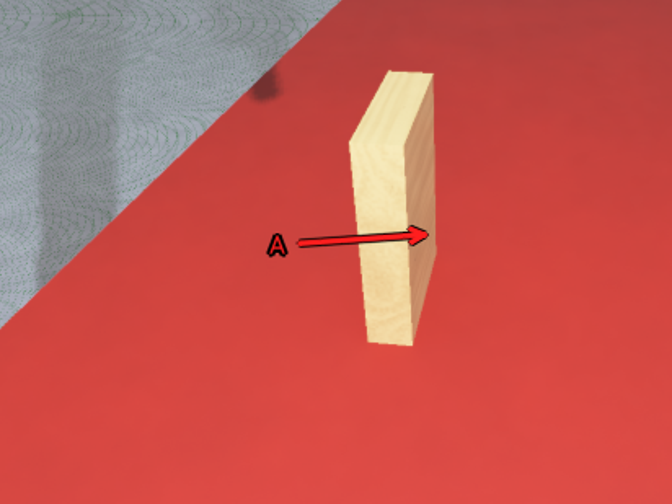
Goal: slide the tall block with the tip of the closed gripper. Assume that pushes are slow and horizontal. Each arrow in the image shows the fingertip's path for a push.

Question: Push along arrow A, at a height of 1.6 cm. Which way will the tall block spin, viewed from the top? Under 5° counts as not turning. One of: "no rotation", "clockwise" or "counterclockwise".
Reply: clockwise

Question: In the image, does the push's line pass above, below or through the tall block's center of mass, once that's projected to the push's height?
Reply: Above it

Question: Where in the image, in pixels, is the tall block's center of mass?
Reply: [400, 208]

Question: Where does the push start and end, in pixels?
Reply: From [300, 243] to [424, 234]
